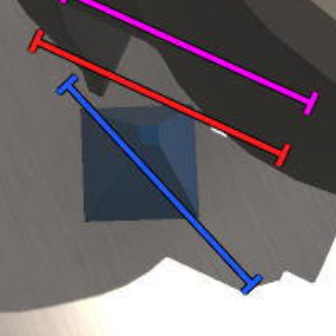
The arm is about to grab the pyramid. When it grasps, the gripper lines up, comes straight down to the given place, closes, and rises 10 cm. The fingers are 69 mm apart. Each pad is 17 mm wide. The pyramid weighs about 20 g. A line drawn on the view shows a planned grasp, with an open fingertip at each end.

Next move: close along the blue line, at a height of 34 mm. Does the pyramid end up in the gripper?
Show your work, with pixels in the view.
Open fingertips: [67, 84] and [251, 284]
Way in: clear.
The fingers overlap it by 20 mm from their tips.
Width at the pads: 20 mm
Once gripped, the pads press on it about 20° from head-on.
Weight: about 20 g
Center of mass: [141, 155], 1 mm horizontally from the middle of where it's gripped
The pads can hold that.
Answer: Yes.
